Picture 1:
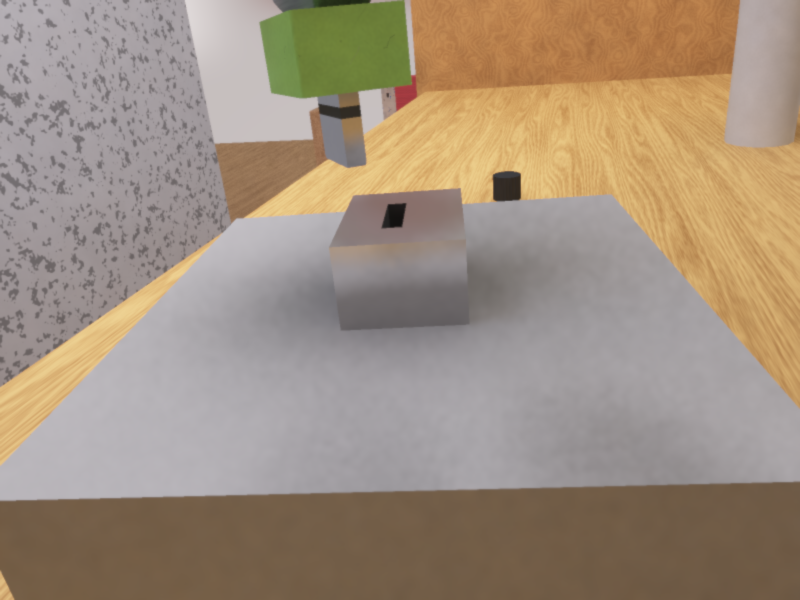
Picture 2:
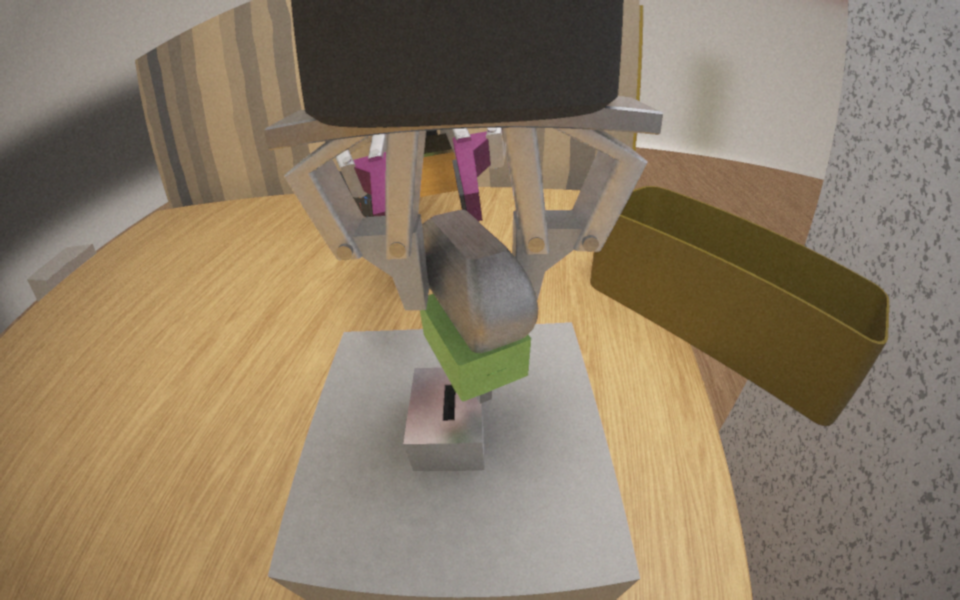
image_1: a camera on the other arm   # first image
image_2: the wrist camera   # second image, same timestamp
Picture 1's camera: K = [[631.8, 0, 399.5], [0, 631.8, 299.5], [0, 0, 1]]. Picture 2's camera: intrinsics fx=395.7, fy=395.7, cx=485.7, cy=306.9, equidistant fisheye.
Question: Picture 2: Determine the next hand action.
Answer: Swing the grasped piece's upper end 3° away from the camera, pivoting on its tip. Roll it 25° clockwise, as seen from its upper end. Move the grasped piece 11.0 mm left and 4.5 mm away from the camera. Then slide it straight in.
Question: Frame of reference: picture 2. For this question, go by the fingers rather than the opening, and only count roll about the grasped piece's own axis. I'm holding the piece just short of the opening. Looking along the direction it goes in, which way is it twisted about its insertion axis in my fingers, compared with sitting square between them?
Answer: Counterclockwise
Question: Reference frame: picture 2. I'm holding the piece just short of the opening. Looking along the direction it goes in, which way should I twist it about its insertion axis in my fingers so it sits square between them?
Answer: Clockwise
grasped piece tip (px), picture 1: x=345, y=161
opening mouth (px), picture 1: x=394, y=215
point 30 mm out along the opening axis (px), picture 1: x=383, y=91
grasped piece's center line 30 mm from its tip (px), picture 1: x=328, y=31
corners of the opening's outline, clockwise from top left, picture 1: x=387, y=204, x=406, y=202, x=402, y=227, x=381, y=228
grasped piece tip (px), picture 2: x=474, y=384
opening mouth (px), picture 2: x=449, y=401
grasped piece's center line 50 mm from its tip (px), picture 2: x=468, y=277
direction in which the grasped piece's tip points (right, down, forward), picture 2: [0.02, 0.78, 0.62]
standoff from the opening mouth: 13.7 mm
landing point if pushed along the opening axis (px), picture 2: x=476, y=406
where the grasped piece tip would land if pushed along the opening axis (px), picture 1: x=351, y=214
